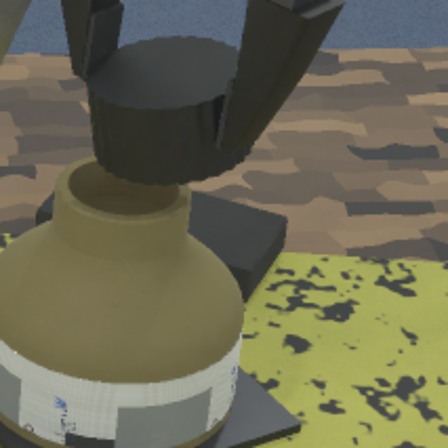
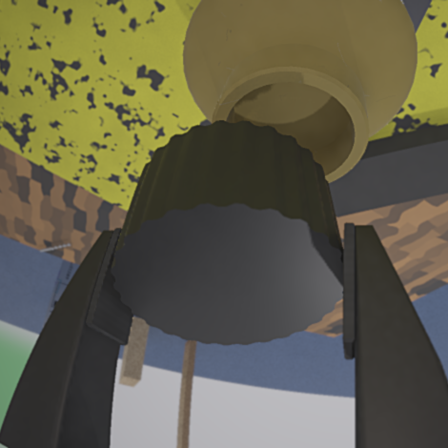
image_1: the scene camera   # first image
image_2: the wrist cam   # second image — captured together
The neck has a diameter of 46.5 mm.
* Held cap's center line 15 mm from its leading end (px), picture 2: [230, 249]
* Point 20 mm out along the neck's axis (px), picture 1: [128, 135]
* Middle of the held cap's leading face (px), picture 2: [232, 206]
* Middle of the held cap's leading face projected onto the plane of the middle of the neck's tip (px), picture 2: [243, 156]
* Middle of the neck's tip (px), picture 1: [123, 186]
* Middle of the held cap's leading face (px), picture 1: [173, 145]
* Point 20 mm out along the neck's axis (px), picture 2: [283, 188]
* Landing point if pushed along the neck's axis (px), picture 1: [168, 197]
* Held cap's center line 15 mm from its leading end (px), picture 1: [170, 105]
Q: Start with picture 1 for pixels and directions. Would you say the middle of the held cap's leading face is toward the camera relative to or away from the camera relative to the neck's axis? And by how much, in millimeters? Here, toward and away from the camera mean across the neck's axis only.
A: Toward, 4.1 mm
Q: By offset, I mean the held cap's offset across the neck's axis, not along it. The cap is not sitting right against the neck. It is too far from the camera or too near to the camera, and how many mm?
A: Too near to the camera, by 4.1 mm.
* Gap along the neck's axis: 20.1 mm
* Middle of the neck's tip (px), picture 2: [289, 138]
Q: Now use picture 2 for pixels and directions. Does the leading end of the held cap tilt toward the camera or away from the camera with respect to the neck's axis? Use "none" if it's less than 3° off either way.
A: Away
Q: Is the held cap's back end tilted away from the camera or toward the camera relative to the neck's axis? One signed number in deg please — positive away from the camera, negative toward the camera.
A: -8.3
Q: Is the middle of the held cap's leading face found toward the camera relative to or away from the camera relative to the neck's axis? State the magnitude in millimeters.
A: Away, 9.9 mm
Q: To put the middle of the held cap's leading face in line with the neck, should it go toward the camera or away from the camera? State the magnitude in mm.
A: Toward, 9.9 mm
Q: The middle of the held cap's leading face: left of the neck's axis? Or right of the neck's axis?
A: Left
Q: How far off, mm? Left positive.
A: 12.5 mm
